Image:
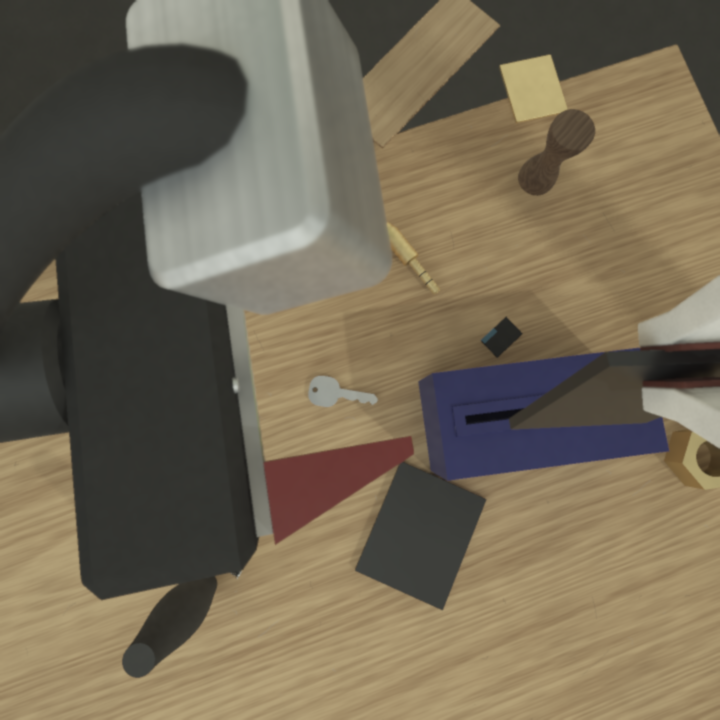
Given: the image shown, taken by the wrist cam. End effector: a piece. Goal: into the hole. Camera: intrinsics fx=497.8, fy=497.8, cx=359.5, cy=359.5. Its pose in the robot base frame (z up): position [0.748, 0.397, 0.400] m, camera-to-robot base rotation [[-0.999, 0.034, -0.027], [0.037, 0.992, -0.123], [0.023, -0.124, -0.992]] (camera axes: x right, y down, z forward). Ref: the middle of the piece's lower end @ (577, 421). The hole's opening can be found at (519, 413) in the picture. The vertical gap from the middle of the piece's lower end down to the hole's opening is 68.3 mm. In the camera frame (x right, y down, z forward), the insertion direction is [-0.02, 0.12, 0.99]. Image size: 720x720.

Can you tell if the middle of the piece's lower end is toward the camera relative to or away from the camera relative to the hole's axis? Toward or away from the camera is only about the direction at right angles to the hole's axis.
Away
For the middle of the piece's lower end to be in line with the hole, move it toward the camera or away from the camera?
Toward
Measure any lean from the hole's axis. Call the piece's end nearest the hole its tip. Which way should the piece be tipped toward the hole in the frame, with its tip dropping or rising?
rising
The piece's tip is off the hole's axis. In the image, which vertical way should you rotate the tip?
Up
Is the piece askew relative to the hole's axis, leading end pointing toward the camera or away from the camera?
Toward
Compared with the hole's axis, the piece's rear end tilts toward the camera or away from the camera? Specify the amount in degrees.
Away, 4°
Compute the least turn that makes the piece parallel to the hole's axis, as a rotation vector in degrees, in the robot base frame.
[-14, 5, 0]
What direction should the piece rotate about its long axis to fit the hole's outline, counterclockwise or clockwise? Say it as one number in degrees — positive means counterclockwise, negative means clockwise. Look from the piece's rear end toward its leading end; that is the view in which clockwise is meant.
+4
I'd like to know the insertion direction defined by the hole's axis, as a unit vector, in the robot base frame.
[0.00, 0.00, -1.00]
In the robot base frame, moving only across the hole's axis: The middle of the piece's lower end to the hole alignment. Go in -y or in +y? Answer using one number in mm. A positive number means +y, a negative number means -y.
-5
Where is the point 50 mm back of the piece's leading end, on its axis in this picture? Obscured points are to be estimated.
(647, 386)
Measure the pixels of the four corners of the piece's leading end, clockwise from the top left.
(508, 419), (642, 413), (645, 423), (510, 429)
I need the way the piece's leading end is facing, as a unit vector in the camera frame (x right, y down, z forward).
[-0.09, 0.37, 0.93]
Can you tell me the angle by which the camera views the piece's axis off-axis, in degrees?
32°
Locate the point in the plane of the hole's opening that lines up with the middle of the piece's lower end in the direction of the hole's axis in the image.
(524, 421)
